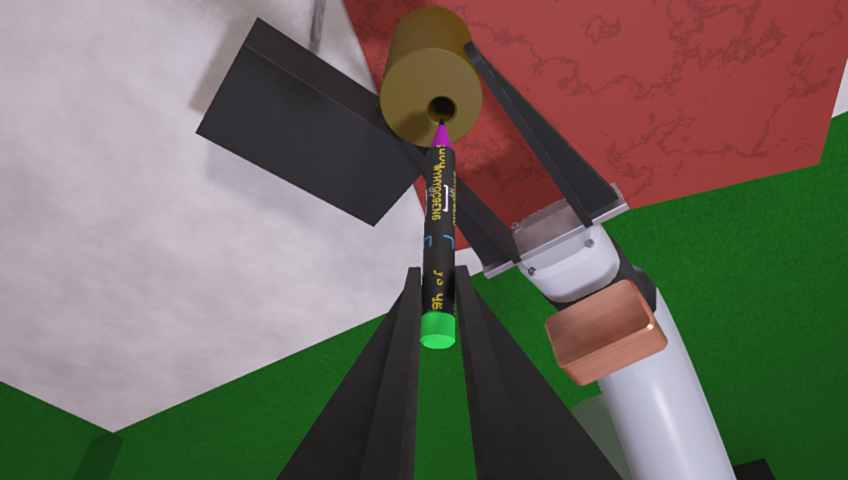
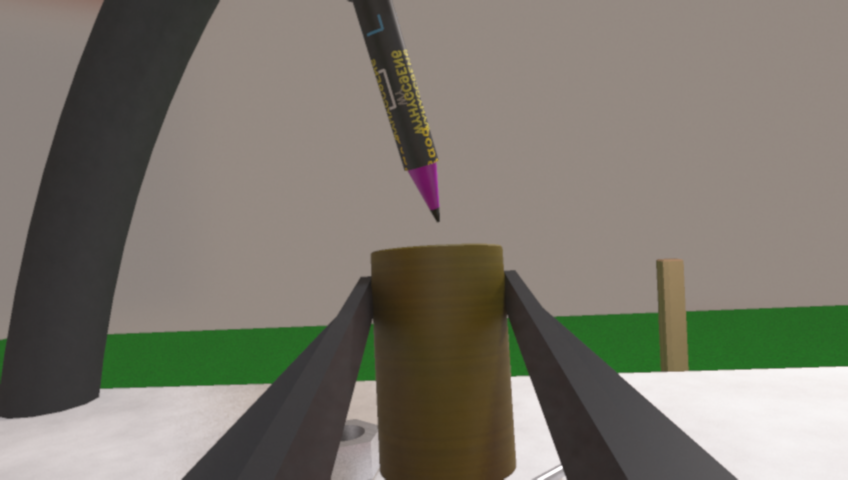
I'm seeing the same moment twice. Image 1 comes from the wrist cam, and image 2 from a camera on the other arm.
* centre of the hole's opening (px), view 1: (441, 110)
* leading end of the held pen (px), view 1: (441, 119)
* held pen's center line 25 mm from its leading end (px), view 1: (440, 174)
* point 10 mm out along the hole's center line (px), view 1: (441, 122)
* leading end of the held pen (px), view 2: (438, 222)
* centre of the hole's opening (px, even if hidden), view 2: (439, 248)
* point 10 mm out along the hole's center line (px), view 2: (438, 213)
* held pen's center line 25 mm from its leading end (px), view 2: (412, 135)
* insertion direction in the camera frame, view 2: [0.05, 0.99, -0.09]
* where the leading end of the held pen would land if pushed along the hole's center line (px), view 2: (439, 248)
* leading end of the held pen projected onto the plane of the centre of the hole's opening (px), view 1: (441, 111)

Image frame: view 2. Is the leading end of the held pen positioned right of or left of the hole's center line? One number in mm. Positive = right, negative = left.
0.0

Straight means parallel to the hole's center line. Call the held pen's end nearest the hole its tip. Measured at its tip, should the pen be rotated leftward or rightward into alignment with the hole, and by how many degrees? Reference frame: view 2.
Leftward, 13°

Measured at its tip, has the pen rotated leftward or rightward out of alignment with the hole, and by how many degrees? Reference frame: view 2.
Rightward, 13°

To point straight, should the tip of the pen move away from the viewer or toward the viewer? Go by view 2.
toward

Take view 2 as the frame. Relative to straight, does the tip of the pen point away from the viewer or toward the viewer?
away
